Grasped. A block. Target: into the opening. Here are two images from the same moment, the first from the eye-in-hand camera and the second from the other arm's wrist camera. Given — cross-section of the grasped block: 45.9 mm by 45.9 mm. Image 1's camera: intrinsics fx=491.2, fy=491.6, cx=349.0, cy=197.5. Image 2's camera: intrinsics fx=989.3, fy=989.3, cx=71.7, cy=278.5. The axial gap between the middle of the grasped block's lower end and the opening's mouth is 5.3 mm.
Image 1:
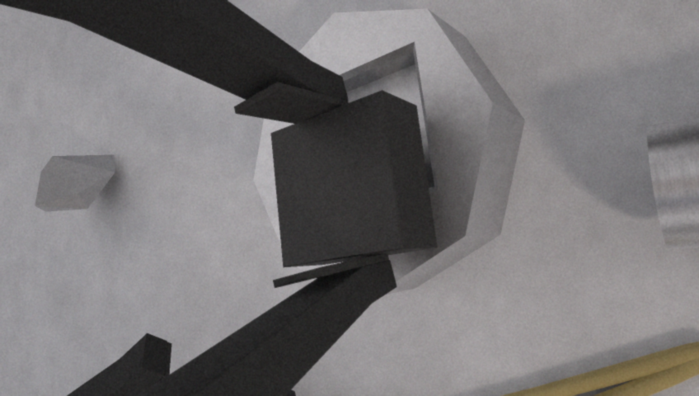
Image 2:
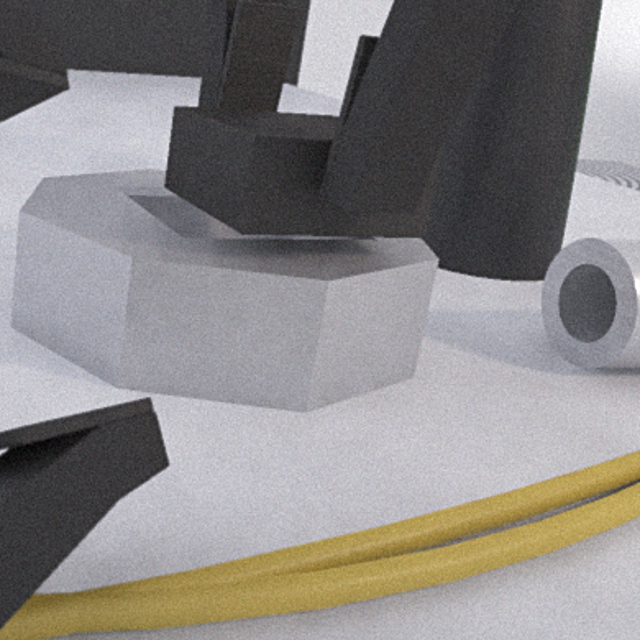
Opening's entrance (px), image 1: x=363, y=135
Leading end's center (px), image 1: x=368, y=189
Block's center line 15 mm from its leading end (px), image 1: x=341, y=185
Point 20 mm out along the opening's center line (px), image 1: x=327, y=126
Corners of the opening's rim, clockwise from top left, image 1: x=307, y=94, x=410, y=49, x=431, y=186, x=321, y=212
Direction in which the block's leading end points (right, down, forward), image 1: [0.60, 0.07, 0.80]
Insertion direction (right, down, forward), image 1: [0.61, 0.05, 0.79]
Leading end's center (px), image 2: x=286, y=212
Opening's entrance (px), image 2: x=237, y=211
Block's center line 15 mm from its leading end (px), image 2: x=296, y=150
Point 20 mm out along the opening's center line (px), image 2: x=248, y=135
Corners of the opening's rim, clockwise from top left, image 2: x=123, y=188, x=277, y=192, x=365, y=237, x=188, y=235
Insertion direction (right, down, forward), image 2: [-0.09, 0.95, 0.30]
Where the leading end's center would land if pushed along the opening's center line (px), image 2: x=282, y=233
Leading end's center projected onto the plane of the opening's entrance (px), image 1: x=376, y=190

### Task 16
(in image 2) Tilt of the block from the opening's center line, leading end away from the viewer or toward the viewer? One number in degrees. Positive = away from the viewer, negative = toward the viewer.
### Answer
-1.2

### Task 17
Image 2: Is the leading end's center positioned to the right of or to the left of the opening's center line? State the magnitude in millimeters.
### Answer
11.9 mm right

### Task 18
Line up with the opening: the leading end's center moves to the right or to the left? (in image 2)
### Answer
Left

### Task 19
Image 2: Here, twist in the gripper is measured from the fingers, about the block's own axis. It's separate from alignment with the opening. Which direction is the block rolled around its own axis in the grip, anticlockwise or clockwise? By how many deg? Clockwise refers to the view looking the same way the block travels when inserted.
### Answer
5.3 degrees clockwise

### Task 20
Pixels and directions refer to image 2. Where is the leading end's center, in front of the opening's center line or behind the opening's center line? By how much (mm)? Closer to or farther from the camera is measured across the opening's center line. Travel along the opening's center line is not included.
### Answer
17.1 mm in front

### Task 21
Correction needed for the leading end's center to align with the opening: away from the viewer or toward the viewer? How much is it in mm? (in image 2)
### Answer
17.1 mm away

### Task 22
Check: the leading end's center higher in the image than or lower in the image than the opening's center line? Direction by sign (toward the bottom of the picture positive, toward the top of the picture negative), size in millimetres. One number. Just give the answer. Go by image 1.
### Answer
18.3

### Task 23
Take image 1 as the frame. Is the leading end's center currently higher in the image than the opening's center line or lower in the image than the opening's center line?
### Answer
Lower
